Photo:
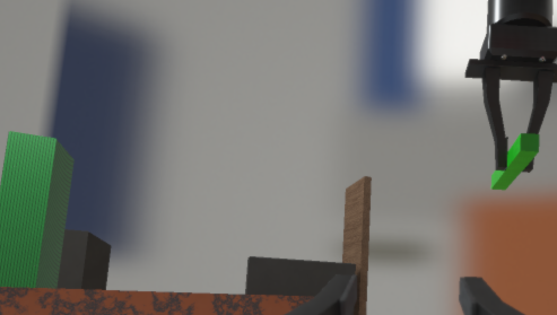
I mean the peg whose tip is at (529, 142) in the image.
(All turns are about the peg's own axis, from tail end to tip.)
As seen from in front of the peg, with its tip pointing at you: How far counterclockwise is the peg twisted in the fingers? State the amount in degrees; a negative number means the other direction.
0
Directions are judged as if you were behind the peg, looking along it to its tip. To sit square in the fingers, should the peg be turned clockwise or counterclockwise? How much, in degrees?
0°
